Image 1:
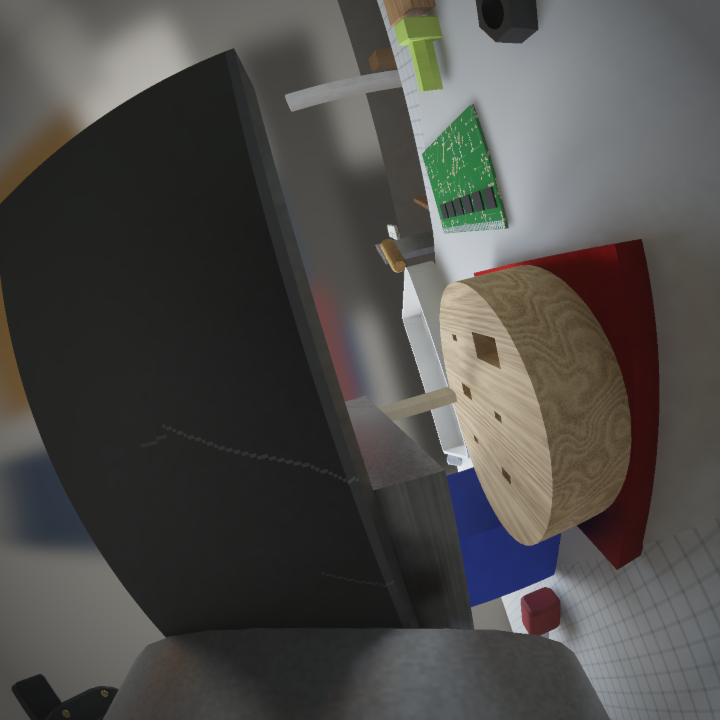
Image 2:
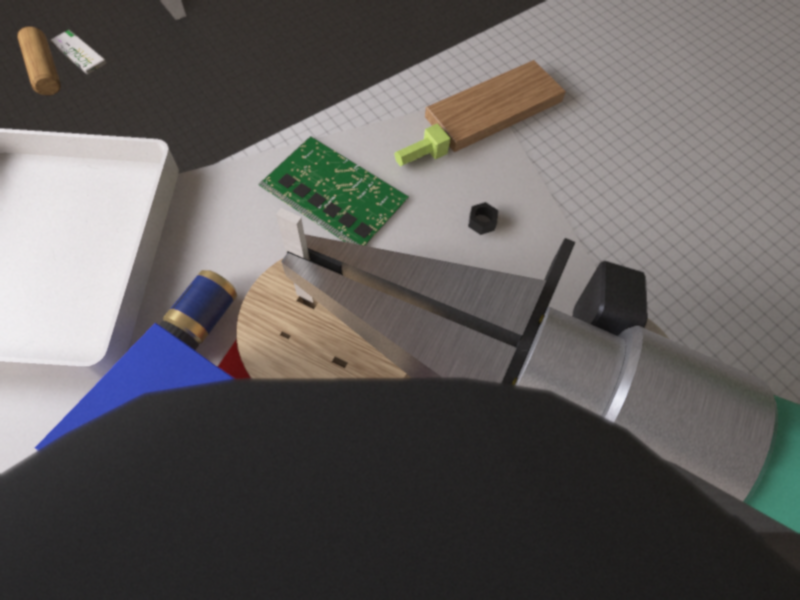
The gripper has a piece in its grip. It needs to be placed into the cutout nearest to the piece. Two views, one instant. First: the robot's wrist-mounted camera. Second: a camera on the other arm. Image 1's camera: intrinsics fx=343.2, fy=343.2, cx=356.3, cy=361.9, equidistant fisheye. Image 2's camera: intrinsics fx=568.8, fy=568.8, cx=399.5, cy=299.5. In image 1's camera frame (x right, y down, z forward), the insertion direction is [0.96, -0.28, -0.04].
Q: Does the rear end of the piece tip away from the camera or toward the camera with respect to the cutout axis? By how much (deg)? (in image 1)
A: 0°

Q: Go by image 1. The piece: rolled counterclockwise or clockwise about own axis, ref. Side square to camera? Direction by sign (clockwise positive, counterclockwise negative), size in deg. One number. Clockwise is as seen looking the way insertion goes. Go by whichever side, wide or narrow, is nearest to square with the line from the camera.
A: 19

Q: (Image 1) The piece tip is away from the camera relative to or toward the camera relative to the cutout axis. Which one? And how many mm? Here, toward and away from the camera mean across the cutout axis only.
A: Toward, 0.2 mm
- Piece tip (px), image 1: [452, 393]
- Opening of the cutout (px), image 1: [466, 391]
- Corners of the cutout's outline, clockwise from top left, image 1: [461, 381], [469, 388], [472, 401], [463, 393]
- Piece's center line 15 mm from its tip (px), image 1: [419, 403]
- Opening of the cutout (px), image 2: [307, 301]
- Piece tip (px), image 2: [306, 295]
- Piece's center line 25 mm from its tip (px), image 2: [301, 274]
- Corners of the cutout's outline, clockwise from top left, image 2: [300, 293], [318, 302], [313, 309], [295, 301]
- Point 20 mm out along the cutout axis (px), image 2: [303, 285]
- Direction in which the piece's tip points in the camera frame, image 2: [-0.04, 0.45, 0.89]
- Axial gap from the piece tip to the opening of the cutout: 6.3 mm
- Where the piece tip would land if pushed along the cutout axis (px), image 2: [307, 300]
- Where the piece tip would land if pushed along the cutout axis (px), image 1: [466, 389]
